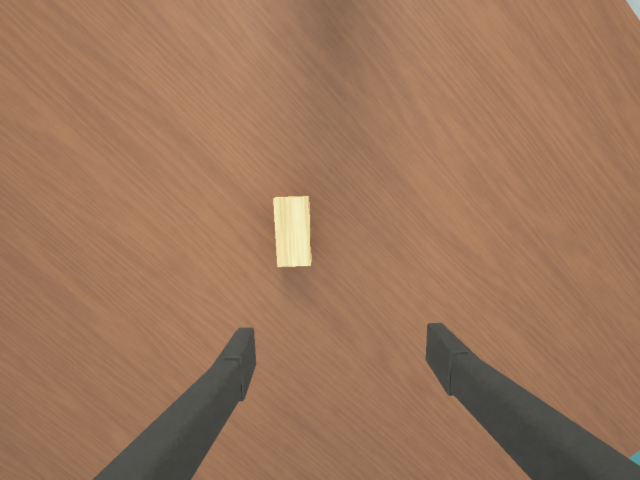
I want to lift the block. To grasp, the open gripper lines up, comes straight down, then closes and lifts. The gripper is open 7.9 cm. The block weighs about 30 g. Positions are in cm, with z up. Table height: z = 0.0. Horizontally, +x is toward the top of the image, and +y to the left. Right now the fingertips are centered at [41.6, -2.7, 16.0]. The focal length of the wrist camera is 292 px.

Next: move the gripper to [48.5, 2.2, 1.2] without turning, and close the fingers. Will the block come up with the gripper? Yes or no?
No

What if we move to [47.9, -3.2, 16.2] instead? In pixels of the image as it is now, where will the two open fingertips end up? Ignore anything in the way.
[260, 209] and [448, 205]

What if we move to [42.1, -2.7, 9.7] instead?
[274, 288] and [391, 286]

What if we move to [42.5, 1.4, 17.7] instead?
[144, 350] and [342, 345]
